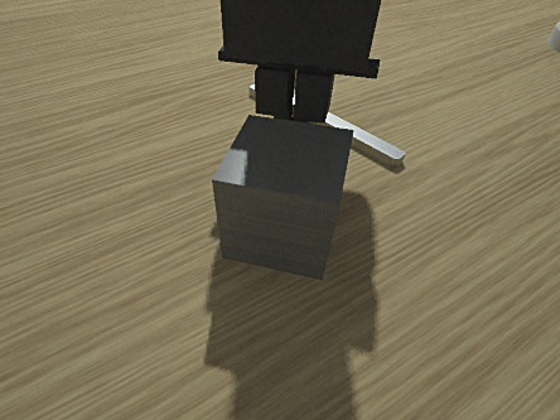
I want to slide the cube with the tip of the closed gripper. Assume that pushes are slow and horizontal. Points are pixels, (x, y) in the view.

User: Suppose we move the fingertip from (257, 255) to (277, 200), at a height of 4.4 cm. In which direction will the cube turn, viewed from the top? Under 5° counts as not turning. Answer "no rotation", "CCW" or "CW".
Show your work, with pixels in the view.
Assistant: In the view, it goes mostly up.
The center of mass is at (285, 196). Projected to the push's height, it's at (286, 175).
The push's line passes through the center of mass.
Pushing up, through the center of mass, slides it with almost no turn.
Answer: no rotation
